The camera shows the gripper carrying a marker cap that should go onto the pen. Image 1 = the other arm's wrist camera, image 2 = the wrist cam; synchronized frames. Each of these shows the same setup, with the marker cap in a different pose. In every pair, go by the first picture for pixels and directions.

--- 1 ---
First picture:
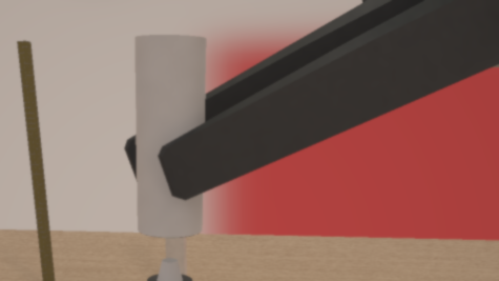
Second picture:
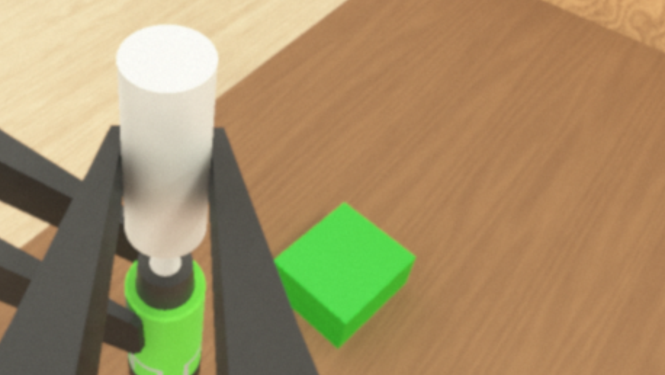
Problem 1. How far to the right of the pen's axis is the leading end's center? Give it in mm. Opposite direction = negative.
0.0

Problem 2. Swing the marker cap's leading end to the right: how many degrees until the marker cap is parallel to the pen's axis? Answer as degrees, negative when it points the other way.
0

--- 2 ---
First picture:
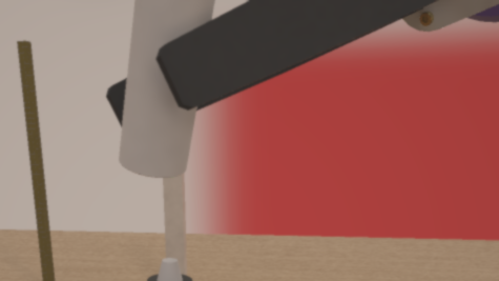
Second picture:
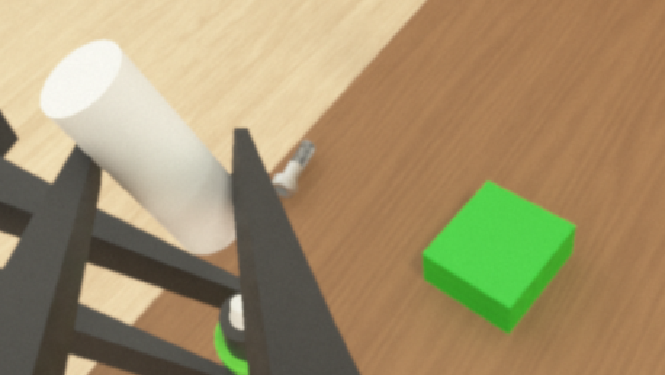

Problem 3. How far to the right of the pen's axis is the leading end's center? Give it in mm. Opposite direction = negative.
-4.4

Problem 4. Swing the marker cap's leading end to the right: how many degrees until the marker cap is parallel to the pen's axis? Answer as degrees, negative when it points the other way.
+8

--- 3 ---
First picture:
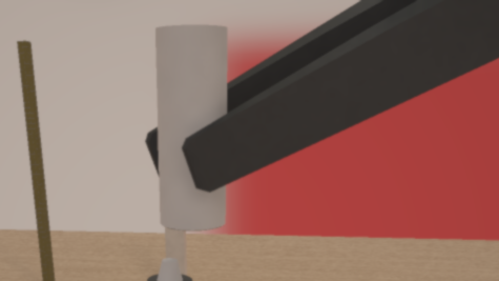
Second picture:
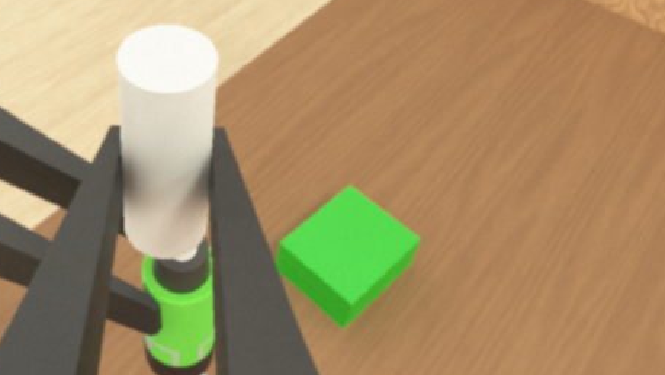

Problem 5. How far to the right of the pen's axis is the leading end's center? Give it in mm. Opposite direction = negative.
+6.0

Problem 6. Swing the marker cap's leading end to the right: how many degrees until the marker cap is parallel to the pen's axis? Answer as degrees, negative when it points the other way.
-1

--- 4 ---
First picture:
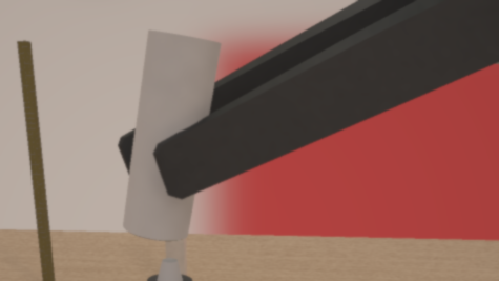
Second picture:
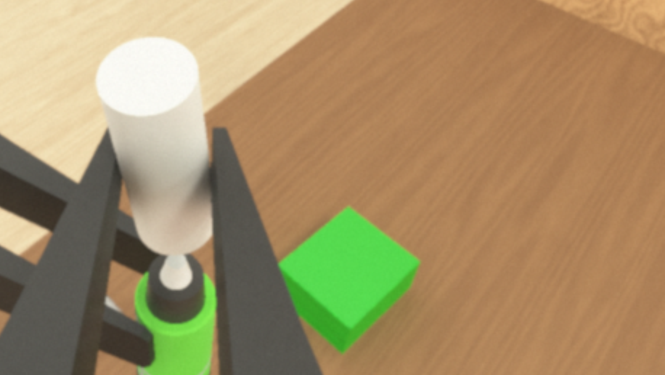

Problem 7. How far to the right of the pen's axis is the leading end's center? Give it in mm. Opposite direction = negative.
-3.8

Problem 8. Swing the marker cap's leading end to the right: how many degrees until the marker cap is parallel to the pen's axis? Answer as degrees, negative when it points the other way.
+9

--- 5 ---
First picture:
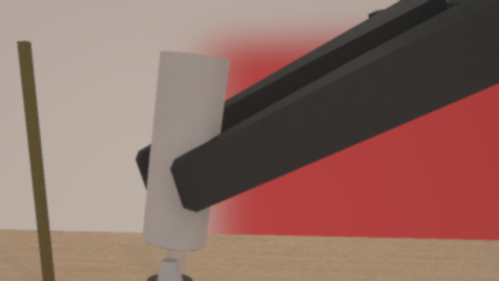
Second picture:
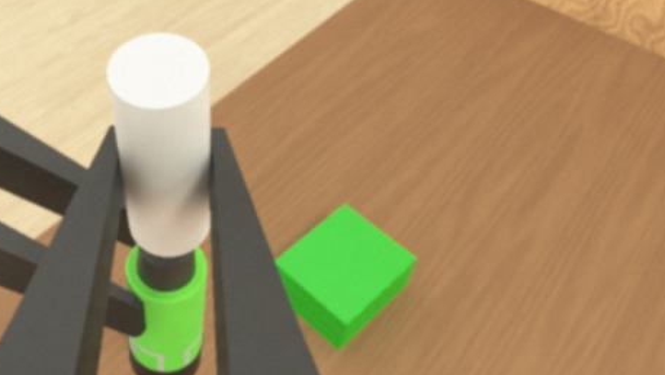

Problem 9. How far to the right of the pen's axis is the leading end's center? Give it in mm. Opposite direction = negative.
+1.0

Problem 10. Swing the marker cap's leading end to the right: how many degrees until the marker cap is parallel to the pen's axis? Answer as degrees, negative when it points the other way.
+6

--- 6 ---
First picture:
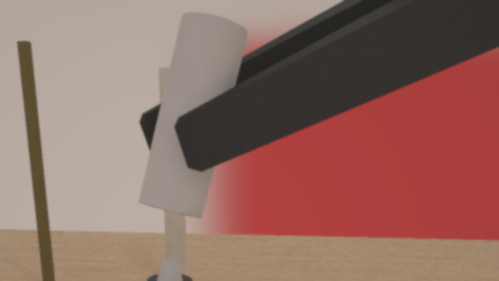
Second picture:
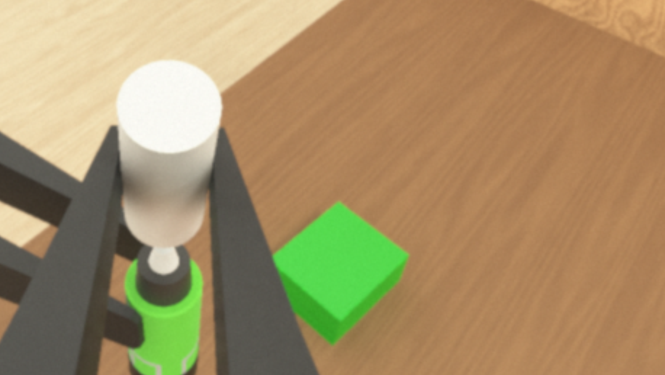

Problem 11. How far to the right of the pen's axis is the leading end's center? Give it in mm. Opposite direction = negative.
+0.1

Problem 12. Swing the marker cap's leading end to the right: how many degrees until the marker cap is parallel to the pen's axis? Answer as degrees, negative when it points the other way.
+13
